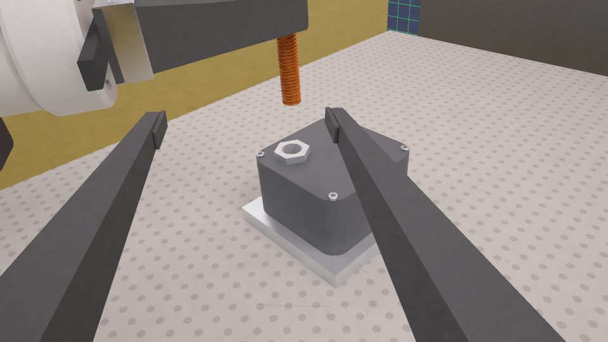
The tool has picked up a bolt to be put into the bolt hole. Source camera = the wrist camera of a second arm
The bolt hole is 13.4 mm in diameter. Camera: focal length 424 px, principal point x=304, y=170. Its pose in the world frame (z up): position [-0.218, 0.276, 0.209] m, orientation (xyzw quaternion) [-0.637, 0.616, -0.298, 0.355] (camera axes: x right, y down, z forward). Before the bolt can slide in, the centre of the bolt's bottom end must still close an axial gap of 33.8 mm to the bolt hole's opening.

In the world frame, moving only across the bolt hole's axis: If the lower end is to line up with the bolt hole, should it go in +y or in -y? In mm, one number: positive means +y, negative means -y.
2
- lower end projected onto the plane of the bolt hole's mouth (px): x=295, y=148
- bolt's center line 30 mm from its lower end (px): x=287, y=54
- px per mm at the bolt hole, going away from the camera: 0.8

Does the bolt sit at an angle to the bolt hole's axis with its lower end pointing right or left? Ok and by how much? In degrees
0°
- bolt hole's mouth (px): x=291, y=148

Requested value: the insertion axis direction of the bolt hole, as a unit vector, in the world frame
[0.00, 0.00, -1.00]

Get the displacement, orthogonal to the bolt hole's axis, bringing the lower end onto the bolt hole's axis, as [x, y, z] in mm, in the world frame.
[-0.3, 2.5, 0.0]
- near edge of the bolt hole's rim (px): x=292, y=154
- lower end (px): x=291, y=101
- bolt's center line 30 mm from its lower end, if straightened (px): x=287, y=54
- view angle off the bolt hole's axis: 58°
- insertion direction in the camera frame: [0.06, 0.82, 0.57]
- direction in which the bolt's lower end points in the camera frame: [0.06, 0.82, 0.57]
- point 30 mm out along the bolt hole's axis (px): x=288, y=107
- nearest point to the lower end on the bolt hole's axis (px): x=287, y=102
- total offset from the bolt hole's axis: 2 mm
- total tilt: 0°
